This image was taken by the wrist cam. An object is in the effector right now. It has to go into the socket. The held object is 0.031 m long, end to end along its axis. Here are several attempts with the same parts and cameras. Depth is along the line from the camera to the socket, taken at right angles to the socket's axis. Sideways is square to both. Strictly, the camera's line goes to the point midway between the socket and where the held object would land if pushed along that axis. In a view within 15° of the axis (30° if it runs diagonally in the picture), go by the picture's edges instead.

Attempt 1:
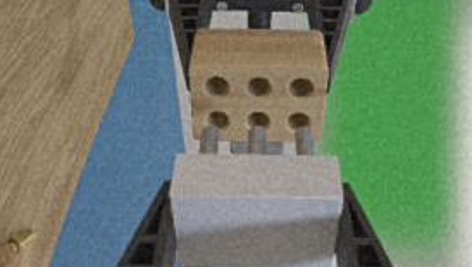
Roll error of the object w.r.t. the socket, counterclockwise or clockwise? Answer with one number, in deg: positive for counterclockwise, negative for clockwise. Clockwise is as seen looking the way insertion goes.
0
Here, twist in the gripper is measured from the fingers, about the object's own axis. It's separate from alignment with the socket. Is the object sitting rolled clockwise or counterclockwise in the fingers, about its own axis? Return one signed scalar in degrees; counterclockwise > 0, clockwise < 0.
0
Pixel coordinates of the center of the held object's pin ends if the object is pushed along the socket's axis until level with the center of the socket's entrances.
[257, 105]

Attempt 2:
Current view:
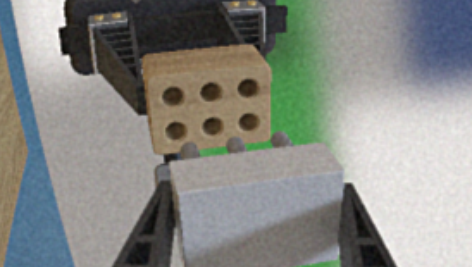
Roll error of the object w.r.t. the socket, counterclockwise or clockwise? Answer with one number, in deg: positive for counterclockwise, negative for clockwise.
0
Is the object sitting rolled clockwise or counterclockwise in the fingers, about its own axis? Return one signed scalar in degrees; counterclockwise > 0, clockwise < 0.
1
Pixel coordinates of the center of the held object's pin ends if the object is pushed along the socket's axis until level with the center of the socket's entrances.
[211, 110]

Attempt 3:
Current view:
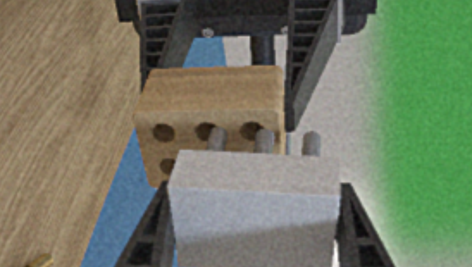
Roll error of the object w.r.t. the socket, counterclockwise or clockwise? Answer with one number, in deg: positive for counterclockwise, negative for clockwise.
-3
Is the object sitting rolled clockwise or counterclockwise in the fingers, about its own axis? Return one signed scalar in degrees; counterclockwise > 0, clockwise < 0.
1
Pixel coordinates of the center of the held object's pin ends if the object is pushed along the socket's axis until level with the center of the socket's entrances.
[266, 147]

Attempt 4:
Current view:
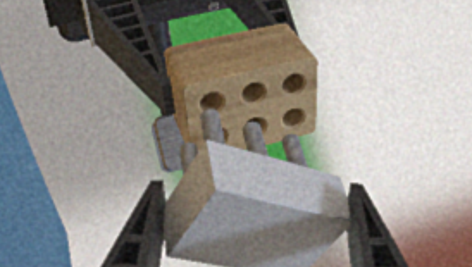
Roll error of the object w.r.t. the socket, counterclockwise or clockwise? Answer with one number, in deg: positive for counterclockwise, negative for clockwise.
-31
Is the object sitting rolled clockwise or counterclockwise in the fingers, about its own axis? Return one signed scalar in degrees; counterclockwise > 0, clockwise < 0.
-30
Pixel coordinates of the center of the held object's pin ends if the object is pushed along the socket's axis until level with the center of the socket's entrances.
[223, 114]

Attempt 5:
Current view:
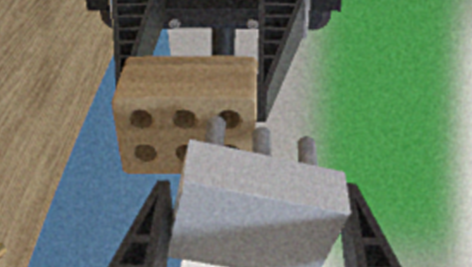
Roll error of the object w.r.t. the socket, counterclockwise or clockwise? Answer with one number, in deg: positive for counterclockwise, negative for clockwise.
-14
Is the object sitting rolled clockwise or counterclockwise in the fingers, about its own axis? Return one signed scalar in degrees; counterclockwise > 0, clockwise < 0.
-14
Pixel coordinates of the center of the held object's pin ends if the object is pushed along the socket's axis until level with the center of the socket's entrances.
[256, 131]

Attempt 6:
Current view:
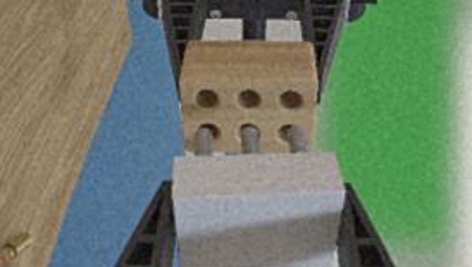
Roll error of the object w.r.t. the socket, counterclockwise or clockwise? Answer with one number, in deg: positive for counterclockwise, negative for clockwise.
-1
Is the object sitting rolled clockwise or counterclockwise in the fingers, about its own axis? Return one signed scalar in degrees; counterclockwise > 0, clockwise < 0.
-1
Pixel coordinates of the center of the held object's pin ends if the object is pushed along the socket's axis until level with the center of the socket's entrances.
[250, 109]

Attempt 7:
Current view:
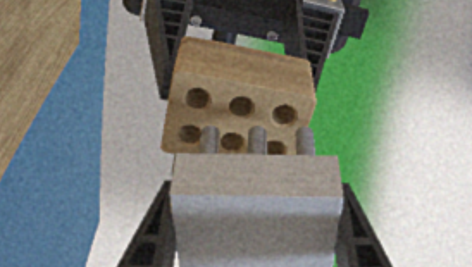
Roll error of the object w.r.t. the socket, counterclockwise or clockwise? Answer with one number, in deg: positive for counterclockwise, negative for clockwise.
12
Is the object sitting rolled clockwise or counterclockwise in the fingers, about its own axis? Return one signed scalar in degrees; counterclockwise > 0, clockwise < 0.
0
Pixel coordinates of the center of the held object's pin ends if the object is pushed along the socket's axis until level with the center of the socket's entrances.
[257, 129]

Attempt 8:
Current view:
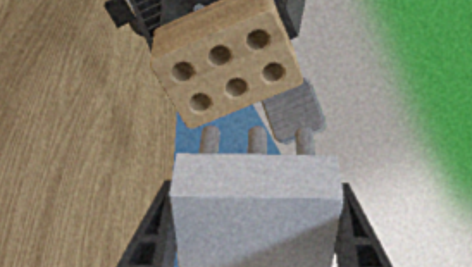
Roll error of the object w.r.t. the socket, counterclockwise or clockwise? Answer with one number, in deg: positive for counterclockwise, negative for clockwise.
-23
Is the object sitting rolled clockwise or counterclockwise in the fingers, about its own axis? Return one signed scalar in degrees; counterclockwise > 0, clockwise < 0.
0
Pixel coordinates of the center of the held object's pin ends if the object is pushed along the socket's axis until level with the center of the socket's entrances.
[248, 93]
